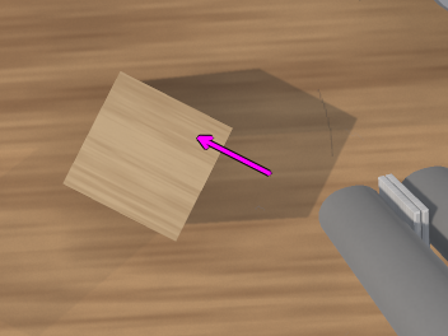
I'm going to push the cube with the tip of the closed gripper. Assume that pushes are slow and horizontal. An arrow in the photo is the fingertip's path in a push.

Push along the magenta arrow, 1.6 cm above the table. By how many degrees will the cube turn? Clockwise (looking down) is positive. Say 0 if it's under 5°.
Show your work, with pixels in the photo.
The push goes from (269, 173) to (199, 137).
In the photo, it goes mostly left.
The center of mass is at (146, 154).
The push's line passes above the center of mass.
Pushing left, above the center of mass, turns it counterclockwise.
Answer: -16
